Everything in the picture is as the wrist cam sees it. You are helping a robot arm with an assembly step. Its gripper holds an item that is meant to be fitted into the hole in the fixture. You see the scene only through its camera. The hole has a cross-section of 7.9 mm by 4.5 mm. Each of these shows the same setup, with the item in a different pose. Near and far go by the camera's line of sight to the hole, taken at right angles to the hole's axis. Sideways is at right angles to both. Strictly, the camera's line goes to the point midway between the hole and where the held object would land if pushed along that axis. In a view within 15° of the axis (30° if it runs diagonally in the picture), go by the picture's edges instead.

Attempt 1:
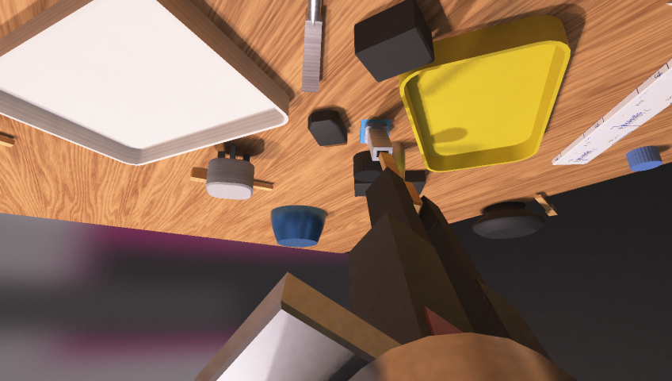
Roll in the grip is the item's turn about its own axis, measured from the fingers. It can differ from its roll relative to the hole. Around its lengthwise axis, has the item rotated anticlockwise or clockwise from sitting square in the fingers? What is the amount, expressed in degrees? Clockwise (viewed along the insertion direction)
26.0° anticlockwise
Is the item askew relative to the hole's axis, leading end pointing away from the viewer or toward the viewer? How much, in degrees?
5.8° away
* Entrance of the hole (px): (382, 153)
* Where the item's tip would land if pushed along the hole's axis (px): (383, 150)
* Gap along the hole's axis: 9 mm

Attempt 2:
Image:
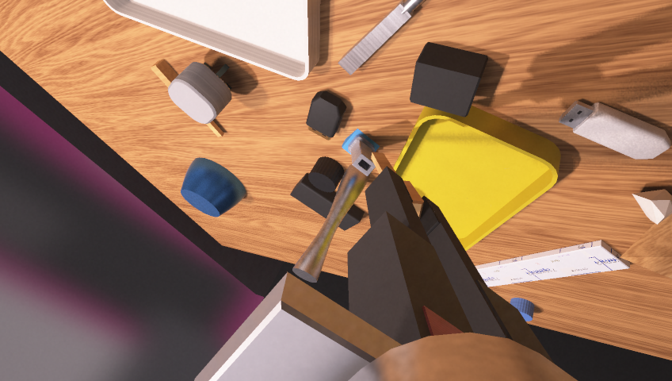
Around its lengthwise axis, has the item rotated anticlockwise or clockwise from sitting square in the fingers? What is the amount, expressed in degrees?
31.4° anticlockwise
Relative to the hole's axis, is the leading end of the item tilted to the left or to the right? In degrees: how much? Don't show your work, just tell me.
3.8° left
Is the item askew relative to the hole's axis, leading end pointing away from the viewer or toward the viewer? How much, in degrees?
1.2° toward
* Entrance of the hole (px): (364, 165)
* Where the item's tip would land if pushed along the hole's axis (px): (376, 153)
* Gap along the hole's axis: 6 mm

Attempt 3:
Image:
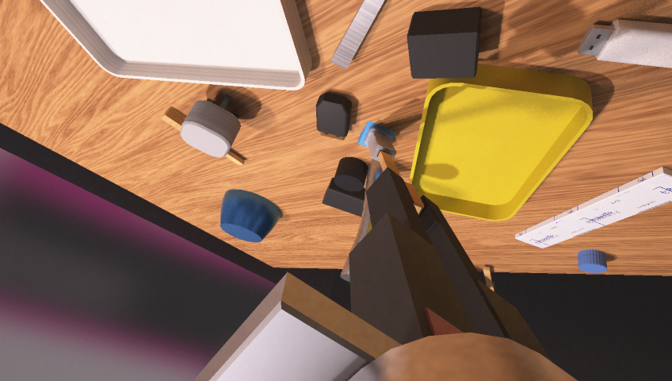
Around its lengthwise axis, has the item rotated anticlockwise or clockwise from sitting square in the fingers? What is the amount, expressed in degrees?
15.7° anticlockwise
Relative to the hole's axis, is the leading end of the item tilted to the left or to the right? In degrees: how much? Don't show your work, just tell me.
0.2° left
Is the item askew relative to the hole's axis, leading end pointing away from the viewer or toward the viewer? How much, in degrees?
0.2° toward
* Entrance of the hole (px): (384, 155)
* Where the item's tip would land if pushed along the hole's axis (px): (384, 155)
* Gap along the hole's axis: 1 mm

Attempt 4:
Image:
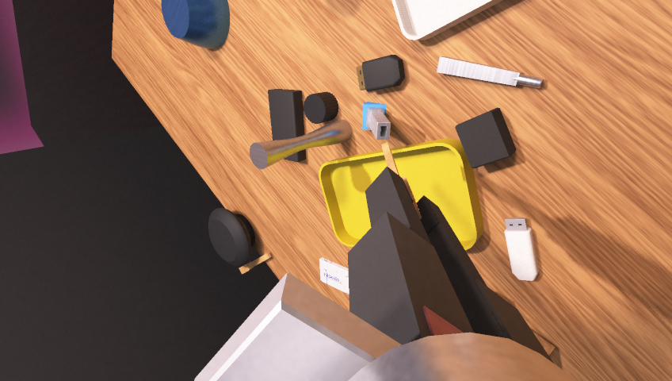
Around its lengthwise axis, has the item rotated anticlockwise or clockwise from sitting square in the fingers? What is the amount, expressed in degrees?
26.6° clockwise
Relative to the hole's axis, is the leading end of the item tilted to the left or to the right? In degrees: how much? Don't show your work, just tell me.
4.2° right
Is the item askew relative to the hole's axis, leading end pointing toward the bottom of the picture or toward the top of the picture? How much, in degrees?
1.6° up
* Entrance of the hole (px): (383, 131)
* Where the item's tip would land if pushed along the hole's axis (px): (375, 129)
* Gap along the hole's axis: 46 mm

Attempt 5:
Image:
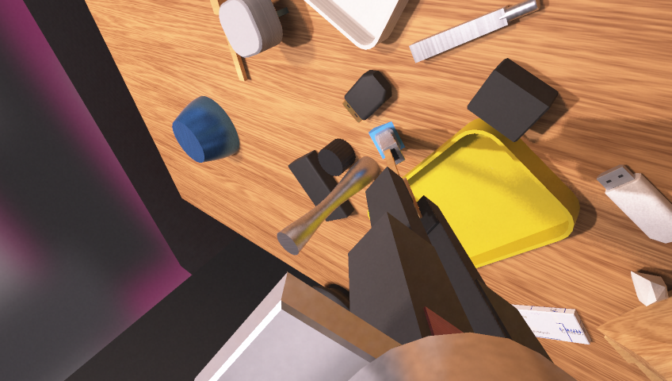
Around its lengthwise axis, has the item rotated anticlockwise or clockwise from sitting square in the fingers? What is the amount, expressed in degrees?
26.2° clockwise
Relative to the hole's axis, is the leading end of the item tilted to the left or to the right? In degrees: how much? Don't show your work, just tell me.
0.2° right
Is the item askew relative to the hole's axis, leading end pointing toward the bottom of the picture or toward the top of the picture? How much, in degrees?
3.1° up
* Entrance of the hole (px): (393, 154)
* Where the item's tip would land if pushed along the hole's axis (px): (388, 154)
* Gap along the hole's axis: 1 mm

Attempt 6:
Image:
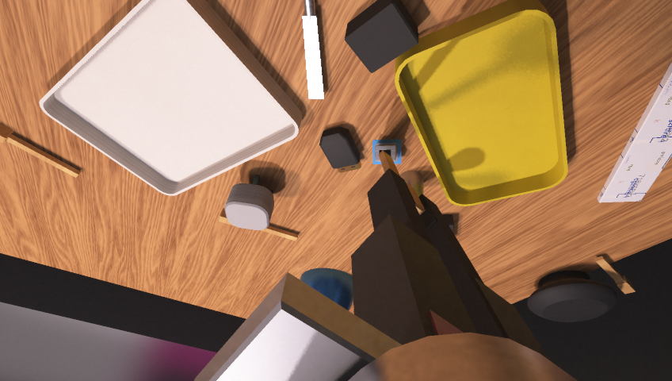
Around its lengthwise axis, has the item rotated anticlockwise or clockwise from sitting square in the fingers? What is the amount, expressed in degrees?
0.0°
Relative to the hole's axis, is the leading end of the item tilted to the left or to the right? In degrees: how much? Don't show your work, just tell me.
8.5° left
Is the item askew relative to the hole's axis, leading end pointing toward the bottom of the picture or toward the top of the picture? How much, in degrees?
14.6° up
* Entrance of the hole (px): (385, 153)
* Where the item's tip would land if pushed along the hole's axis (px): (385, 155)
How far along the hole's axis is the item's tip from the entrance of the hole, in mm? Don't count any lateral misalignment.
Hard to tell when looking along the axis: roughly 0 to 13 mm. A side view would settle it.

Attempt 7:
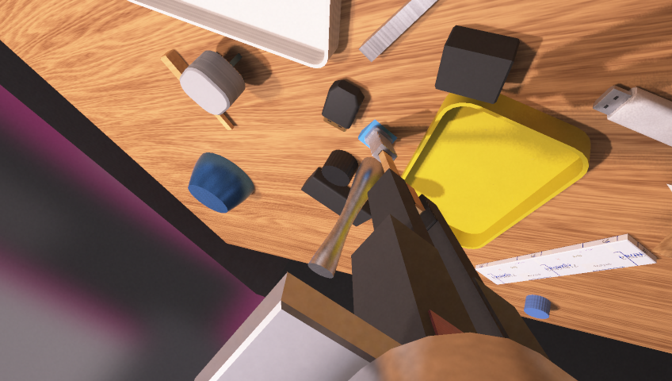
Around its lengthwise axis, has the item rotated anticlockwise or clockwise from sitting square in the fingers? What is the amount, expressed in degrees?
0.0°
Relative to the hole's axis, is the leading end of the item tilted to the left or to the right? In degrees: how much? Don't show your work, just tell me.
0.0°
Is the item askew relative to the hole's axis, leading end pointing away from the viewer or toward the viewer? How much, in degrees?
0.0°
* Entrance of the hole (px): (384, 155)
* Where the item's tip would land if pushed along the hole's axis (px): (384, 155)
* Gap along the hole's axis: 0 mm

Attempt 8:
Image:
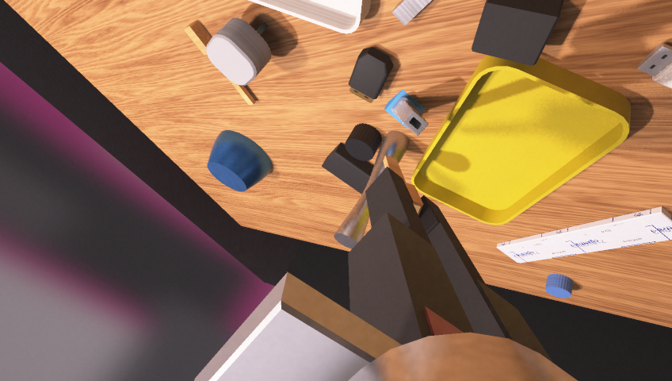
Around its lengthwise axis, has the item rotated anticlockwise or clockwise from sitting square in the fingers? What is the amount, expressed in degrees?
20.7° anticlockwise
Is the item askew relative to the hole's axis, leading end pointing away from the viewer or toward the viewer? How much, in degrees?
3.4° away
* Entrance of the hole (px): (415, 123)
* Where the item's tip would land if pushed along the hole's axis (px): (388, 156)
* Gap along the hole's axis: 6 mm
